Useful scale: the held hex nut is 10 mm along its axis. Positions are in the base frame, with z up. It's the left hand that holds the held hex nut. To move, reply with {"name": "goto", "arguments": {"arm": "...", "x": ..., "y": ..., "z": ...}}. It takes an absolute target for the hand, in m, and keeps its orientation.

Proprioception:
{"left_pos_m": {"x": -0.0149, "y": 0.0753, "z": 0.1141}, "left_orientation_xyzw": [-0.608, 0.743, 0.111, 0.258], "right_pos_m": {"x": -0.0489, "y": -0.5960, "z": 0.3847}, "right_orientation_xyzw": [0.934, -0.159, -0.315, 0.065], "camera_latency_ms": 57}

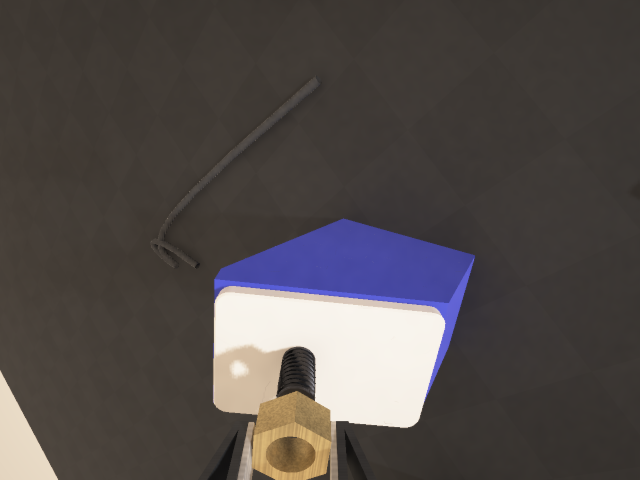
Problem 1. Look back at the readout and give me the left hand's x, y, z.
{"x": -0.0149, "y": 0.0753, "z": 0.1141}
